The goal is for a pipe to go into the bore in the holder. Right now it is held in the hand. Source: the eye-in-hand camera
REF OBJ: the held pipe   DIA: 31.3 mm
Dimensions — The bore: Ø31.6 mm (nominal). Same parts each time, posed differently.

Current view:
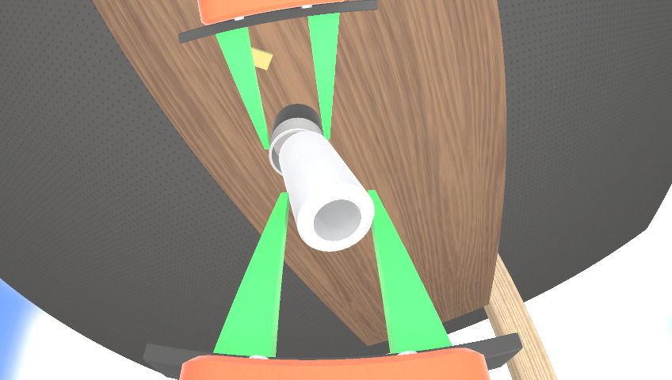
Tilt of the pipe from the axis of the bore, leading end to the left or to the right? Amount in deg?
Left, 9 degrees
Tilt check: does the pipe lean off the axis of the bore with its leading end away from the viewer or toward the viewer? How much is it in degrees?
Away, 7 degrees
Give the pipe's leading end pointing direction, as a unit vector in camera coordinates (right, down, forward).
[-0.27, -0.46, 0.85]

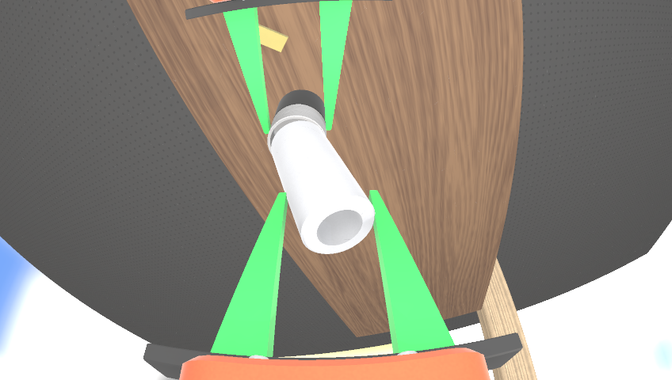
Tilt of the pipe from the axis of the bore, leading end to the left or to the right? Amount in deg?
Left, 17 degrees
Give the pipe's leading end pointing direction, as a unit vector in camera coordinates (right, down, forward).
[-0.33, -0.59, 0.74]

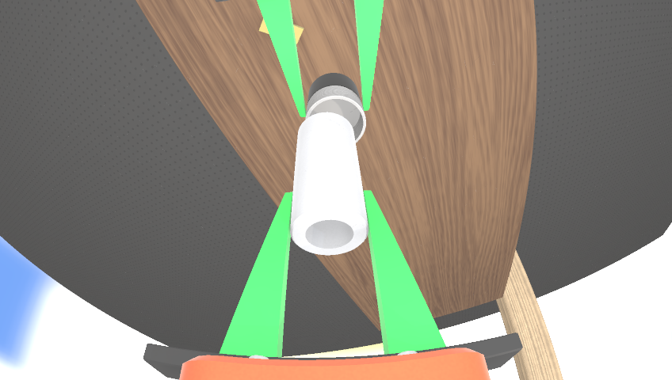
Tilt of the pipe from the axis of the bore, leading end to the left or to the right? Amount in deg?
0 degrees
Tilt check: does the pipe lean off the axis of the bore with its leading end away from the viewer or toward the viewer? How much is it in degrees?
Toward, 7 degrees
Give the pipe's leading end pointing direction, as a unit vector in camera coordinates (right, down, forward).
[-0.04, -0.71, 0.71]

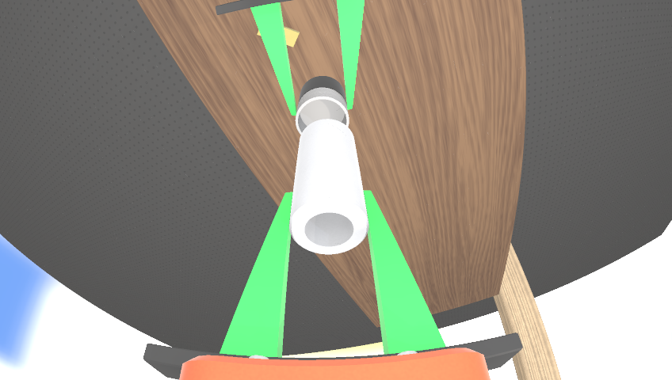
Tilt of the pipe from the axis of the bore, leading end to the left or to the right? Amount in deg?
0 degrees
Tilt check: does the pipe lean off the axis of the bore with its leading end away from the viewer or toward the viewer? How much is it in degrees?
0 degrees
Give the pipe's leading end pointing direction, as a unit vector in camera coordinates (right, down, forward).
[-0.04, -0.62, 0.78]

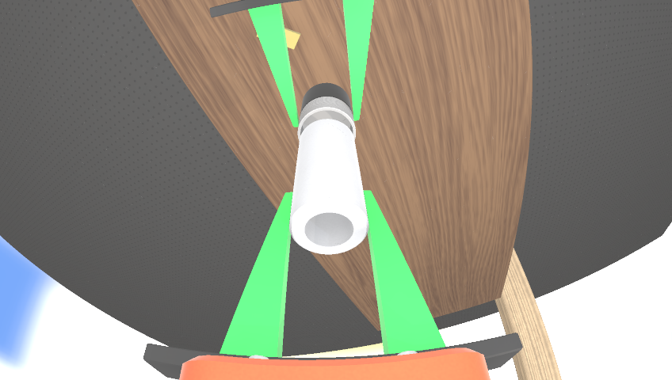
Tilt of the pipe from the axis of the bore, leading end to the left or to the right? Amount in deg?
0 degrees
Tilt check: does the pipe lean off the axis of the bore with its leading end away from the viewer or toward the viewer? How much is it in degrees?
0 degrees
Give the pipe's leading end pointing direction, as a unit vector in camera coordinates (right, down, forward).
[-0.04, -0.62, 0.78]

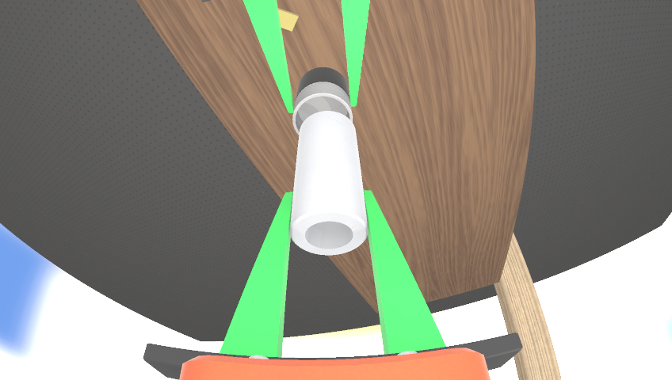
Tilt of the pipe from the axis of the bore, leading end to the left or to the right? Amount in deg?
0 degrees
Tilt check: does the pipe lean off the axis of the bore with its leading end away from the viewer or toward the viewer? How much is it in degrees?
Toward, 4 degrees
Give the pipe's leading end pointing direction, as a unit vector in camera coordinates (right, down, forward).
[-0.03, -0.72, 0.69]

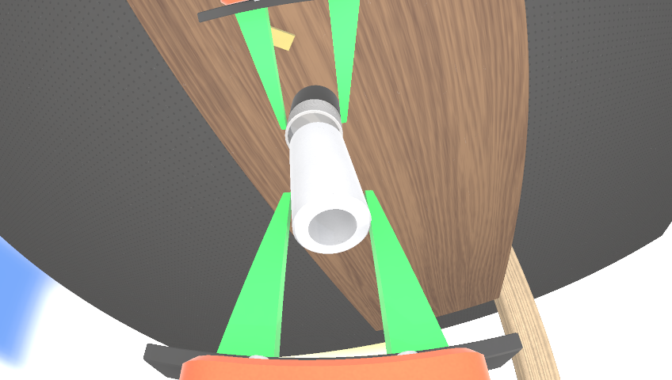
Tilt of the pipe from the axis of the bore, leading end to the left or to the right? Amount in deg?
Left, 6 degrees
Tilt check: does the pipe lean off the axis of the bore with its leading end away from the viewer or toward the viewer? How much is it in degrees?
Away, 3 degrees
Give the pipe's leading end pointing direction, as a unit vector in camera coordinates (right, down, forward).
[-0.14, -0.58, 0.80]

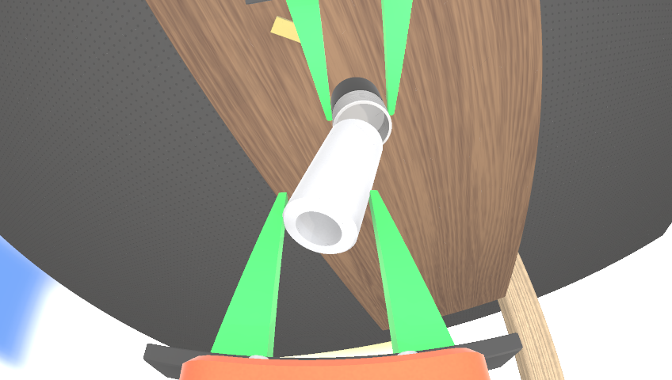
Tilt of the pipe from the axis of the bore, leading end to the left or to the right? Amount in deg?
Right, 17 degrees
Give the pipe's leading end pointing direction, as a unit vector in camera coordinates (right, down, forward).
[0.26, -0.61, 0.74]
